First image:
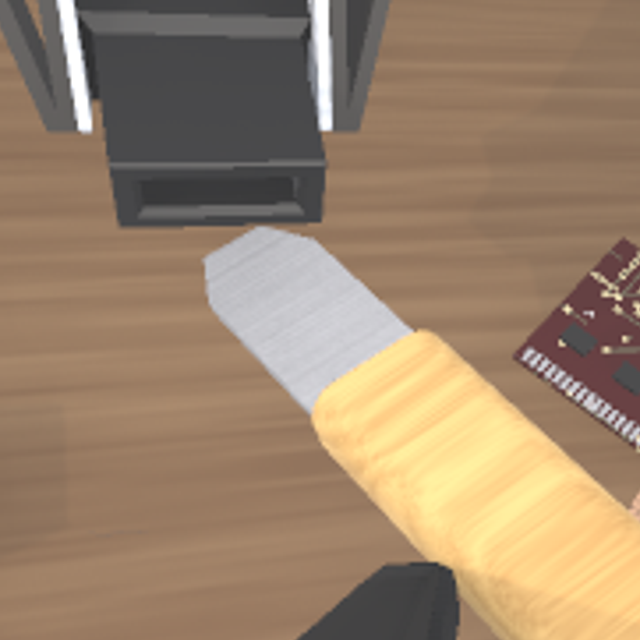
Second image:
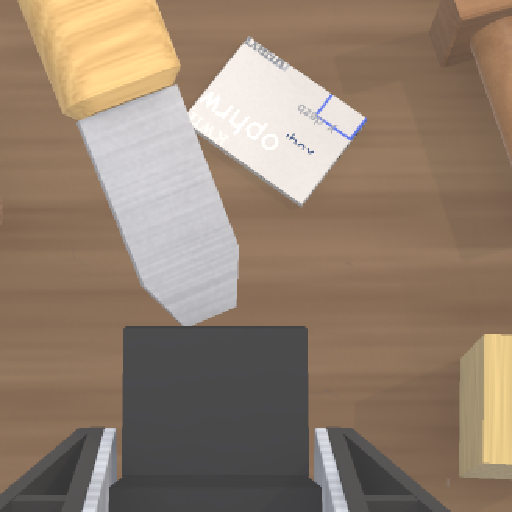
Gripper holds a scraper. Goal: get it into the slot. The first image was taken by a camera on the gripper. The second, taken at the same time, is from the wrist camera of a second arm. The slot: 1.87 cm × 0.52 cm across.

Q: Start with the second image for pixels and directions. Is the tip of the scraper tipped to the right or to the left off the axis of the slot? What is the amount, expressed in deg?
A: 21° right
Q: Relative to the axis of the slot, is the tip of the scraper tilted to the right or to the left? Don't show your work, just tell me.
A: right
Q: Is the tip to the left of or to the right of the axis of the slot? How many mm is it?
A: 0.7 mm left
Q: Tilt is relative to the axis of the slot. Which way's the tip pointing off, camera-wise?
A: Away from the camera.
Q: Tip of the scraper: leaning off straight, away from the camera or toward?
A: Away
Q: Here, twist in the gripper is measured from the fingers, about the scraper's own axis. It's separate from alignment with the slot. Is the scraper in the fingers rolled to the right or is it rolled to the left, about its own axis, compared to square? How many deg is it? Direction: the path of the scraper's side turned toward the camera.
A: 6° right
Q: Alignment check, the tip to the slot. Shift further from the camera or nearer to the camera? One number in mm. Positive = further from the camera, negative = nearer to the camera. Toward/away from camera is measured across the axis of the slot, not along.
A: -4.4
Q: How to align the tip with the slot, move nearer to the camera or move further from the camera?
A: nearer
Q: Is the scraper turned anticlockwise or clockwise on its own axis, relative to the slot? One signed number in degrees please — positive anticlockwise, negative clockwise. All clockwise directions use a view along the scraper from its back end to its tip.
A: +14
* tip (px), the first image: [233, 244]
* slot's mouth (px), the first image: [222, 197]
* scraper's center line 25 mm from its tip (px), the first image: [337, 348]
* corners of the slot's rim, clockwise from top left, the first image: [140, 184], [299, 182], [298, 209], [144, 213]
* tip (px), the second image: [210, 317]
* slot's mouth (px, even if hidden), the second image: [215, 335]
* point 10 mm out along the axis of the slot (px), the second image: [215, 267]
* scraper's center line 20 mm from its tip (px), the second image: [159, 188]
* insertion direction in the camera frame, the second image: [0.00, 0.98, -0.19]
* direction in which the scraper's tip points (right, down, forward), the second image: [0.36, 0.92, 0.16]
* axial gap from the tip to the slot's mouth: 3.8 mm
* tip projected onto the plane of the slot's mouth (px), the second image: [210, 342]
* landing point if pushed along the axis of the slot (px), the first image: [229, 220]
